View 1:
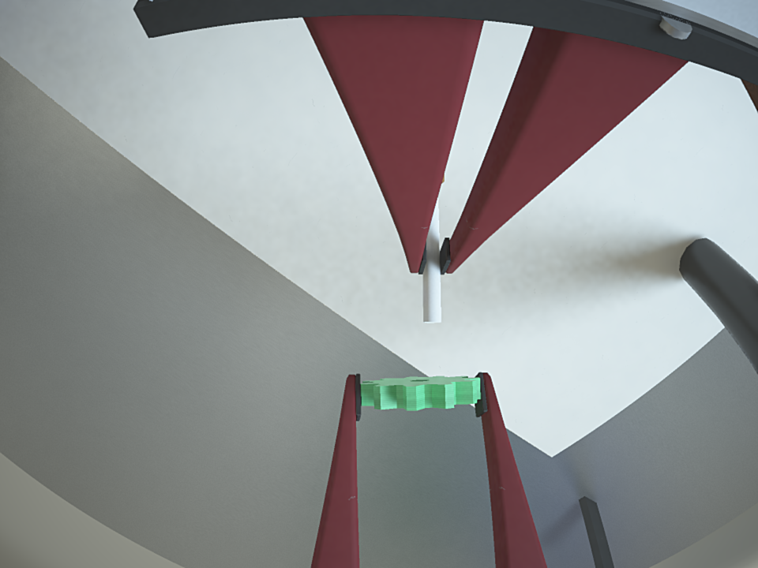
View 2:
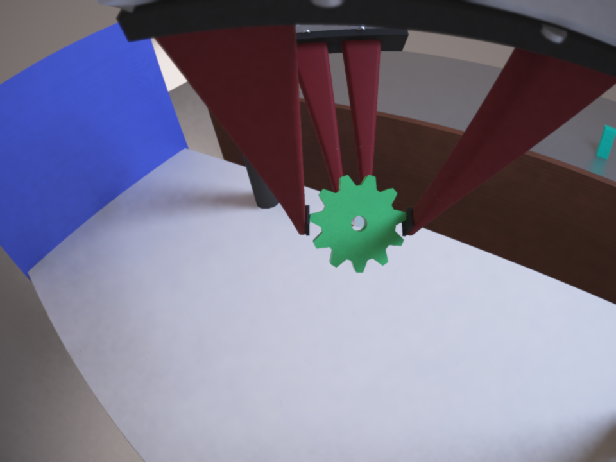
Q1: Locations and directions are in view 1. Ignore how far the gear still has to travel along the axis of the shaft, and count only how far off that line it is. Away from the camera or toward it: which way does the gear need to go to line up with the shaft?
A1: away
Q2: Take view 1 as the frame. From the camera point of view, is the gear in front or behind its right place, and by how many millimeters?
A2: In front, 1.1 mm
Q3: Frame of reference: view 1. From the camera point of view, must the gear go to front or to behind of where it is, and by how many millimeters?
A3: To behind, 1.1 mm
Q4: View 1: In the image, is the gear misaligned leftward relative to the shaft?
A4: Yes
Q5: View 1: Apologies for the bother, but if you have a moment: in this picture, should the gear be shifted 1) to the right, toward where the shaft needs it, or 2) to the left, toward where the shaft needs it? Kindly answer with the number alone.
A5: 1
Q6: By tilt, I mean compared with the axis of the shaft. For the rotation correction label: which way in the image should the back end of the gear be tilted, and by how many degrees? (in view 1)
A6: Left, 2°
